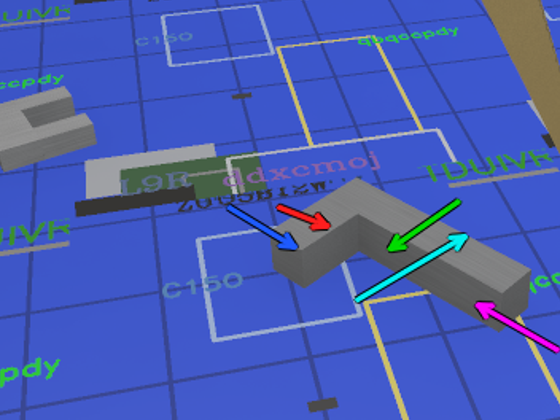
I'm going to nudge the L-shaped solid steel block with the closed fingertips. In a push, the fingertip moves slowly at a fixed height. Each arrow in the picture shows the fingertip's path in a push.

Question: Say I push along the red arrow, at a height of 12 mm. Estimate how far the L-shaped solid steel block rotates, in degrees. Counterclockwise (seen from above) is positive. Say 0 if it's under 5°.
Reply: 0
